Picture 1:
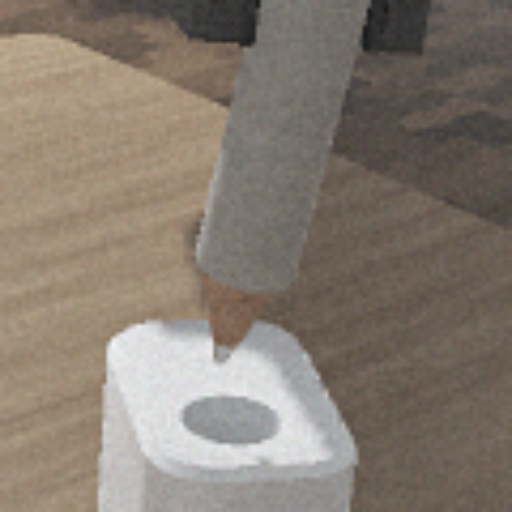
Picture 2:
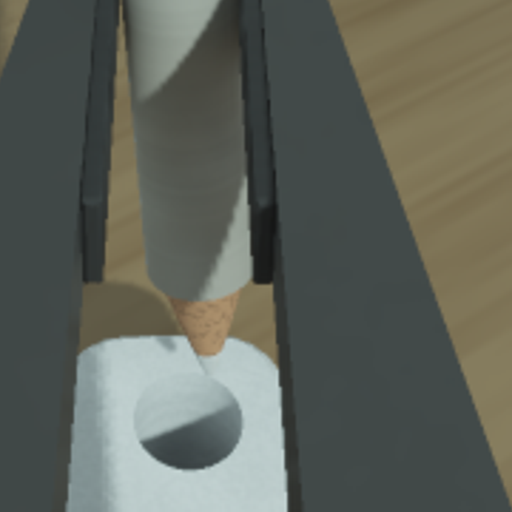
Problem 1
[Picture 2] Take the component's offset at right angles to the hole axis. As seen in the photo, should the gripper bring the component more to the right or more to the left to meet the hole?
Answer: It should bring it more to the left.

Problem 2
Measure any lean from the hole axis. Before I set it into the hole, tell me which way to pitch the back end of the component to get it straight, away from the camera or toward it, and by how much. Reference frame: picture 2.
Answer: Toward the camera by 8.8°

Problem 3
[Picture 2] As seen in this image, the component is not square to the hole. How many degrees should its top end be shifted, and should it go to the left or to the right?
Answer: 6.8 degrees, to the right

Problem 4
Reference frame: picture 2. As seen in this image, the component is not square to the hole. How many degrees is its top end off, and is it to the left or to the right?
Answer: 6.8 degrees, to the left

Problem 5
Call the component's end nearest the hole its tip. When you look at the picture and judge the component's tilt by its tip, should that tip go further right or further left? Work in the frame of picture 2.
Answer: The tip should go further left.
